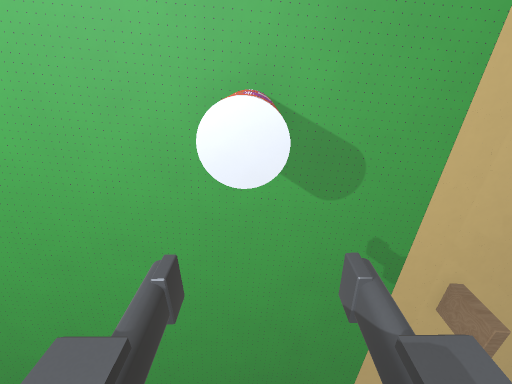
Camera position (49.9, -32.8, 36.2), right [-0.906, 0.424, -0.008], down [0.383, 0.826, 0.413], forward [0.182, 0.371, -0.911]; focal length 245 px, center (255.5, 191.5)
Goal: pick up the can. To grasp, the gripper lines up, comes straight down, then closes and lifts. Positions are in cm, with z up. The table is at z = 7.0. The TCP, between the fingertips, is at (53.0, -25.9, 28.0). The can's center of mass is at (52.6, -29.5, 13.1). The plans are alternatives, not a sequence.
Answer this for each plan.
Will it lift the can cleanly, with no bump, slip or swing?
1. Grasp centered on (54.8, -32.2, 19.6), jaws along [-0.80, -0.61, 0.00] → No
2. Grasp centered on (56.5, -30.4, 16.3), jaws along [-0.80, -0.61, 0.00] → No
